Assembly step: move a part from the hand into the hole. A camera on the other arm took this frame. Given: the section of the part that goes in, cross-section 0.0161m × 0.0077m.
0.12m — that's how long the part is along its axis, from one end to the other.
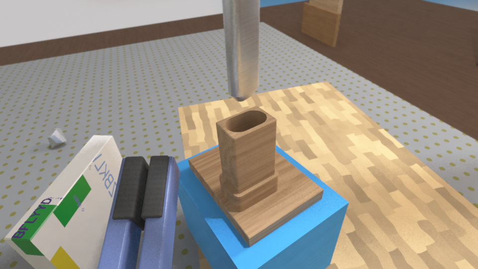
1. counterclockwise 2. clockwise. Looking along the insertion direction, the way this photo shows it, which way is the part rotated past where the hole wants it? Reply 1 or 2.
1
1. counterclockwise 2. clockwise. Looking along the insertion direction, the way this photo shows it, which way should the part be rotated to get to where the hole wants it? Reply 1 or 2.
2
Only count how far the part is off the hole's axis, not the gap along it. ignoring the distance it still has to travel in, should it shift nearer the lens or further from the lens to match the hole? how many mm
nearer the lens, 2.2 mm
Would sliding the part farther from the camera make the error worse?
Yes
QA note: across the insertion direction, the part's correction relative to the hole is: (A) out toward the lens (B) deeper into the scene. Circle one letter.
A
